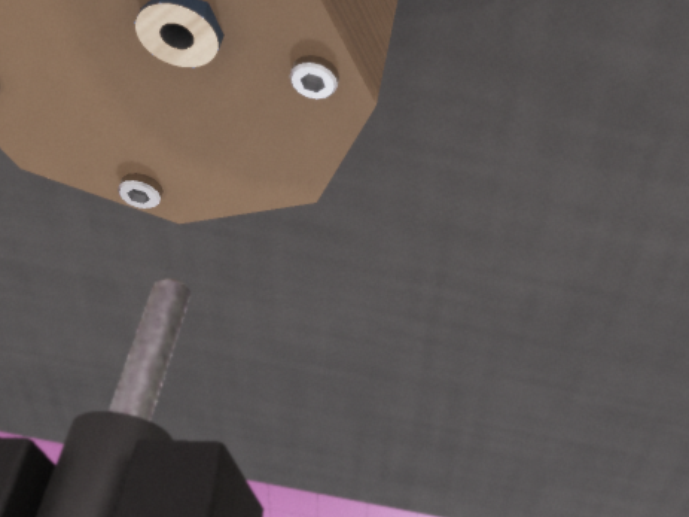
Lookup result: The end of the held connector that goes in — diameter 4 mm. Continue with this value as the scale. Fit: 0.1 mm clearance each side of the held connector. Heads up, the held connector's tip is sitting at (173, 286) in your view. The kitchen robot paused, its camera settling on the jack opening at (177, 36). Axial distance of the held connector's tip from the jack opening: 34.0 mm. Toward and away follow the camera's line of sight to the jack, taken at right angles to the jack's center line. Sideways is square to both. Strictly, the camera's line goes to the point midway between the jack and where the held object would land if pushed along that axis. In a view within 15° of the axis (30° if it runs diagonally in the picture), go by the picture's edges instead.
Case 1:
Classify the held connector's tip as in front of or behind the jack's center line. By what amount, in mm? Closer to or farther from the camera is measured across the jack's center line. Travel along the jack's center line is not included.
behind, 2.2 mm
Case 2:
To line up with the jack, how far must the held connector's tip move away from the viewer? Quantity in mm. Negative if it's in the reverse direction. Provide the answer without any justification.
-2.2
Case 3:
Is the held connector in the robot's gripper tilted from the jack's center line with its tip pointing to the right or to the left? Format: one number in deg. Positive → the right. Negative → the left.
0
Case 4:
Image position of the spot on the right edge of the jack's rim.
(194, 43)
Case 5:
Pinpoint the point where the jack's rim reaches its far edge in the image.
(173, 47)
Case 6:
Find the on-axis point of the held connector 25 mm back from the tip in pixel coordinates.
(100, 503)
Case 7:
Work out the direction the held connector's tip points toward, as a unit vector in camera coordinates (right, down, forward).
[0.05, -0.78, 0.62]
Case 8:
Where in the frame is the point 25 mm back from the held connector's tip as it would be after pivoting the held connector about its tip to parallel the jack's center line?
(101, 503)
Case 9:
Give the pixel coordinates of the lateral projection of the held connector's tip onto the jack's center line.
(89, 248)
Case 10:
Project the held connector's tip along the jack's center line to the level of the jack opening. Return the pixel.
(243, 75)
